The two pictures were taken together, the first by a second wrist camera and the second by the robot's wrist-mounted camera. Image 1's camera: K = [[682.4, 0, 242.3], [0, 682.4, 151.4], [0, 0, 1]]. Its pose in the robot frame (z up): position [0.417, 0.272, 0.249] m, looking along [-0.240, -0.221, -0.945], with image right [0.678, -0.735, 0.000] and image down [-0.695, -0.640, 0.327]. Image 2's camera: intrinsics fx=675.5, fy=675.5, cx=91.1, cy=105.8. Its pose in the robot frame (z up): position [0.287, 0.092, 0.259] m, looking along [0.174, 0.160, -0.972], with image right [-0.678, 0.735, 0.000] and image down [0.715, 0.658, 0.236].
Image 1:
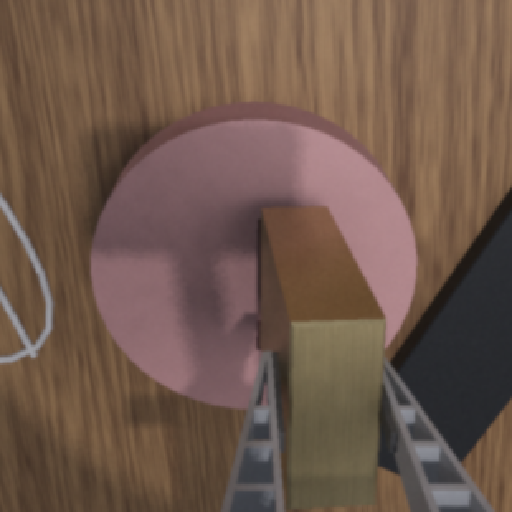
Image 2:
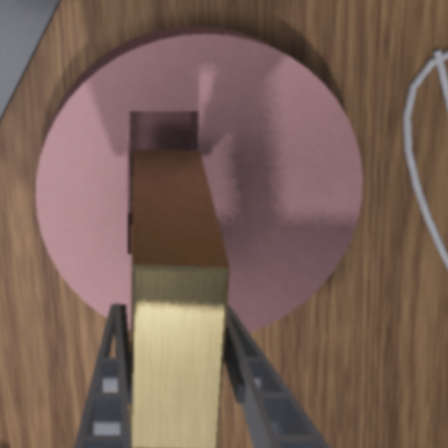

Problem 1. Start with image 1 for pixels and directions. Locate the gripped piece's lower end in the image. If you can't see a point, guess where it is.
(292, 276)

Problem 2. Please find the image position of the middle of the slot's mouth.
(290, 286)

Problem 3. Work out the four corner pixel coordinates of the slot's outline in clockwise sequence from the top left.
(257, 219), (326, 219), (321, 350), (256, 350)

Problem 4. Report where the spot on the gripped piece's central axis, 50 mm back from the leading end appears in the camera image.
(315, 354)

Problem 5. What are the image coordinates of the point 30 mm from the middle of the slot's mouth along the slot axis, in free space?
(296, 333)

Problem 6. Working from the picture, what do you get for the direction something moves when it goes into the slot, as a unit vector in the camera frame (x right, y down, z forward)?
[0.00, -0.33, 0.95]

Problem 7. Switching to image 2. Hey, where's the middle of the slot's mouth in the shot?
(162, 184)

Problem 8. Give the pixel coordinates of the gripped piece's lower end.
(164, 218)

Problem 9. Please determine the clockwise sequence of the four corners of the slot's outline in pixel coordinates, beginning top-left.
(129, 111), (199, 111), (193, 253), (127, 253)

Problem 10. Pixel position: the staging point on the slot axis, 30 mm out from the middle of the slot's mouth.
(171, 216)

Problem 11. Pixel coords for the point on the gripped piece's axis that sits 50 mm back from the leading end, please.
(171, 297)

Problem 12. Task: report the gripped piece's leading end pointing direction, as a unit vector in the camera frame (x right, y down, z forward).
[0.06, -0.29, 0.95]

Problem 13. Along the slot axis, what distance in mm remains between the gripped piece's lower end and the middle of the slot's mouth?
9 mm

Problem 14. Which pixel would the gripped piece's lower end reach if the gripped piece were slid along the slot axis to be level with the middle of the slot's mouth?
(161, 208)

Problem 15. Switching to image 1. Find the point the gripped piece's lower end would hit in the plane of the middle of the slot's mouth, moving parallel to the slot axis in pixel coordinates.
(290, 264)

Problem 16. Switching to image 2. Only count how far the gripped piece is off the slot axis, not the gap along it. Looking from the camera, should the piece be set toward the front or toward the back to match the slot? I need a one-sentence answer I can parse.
It should be set toward the front.

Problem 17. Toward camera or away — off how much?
9 mm away from the camera.

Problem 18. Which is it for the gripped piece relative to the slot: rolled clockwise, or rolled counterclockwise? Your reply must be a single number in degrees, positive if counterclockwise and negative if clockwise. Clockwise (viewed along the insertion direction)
0

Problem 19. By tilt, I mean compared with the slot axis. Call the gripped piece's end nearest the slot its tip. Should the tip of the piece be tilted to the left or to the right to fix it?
The tip should be tilted to the left.

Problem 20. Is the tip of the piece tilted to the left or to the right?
The tip is tilted to the right.

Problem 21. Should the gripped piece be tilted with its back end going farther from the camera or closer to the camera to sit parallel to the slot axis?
Closer

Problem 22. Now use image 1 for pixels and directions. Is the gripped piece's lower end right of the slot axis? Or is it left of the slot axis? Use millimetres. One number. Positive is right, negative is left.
1

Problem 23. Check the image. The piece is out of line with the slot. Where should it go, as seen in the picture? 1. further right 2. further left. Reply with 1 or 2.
2

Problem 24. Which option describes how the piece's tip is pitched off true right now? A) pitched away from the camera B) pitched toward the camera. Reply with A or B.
A

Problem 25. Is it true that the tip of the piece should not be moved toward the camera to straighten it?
No
